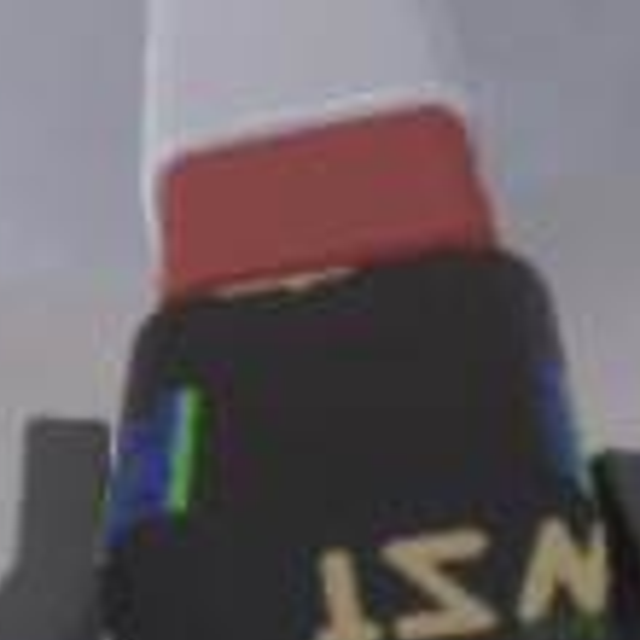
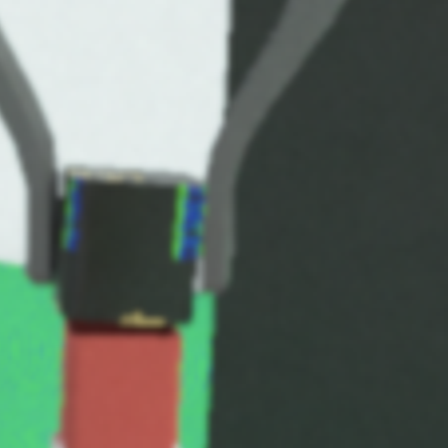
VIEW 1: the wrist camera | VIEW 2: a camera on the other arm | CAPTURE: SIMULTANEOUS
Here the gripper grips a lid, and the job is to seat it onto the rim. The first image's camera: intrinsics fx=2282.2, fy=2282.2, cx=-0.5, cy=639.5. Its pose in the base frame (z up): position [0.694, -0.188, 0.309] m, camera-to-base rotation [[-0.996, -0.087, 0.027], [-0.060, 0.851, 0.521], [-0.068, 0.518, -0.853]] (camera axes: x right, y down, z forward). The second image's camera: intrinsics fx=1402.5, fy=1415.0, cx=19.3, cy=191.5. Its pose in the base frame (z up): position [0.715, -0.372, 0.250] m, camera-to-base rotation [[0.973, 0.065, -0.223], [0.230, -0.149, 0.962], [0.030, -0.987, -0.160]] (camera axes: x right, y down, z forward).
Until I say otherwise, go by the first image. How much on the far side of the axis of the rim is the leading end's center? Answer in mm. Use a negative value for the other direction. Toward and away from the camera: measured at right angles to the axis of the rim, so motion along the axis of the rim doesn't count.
1.8
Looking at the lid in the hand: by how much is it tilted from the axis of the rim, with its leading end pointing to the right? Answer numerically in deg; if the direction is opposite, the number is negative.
3
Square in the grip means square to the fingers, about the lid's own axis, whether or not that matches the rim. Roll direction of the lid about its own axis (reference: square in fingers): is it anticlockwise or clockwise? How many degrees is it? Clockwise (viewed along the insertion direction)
16 deg anticlockwise
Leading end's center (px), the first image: [353, 424]
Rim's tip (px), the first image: [345, 379]
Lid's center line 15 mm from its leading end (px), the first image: [358, 559]
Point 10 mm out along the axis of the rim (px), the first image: [356, 457]
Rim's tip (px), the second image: [121, 326]
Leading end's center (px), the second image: [120, 311]
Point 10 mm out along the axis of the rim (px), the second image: [124, 270]
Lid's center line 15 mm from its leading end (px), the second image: [128, 227]
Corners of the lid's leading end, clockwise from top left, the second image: [49, 295], [177, 303], [197, 328], [59, 319]
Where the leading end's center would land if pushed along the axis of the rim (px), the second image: [120, 323]
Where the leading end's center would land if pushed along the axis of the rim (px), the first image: [350, 407]
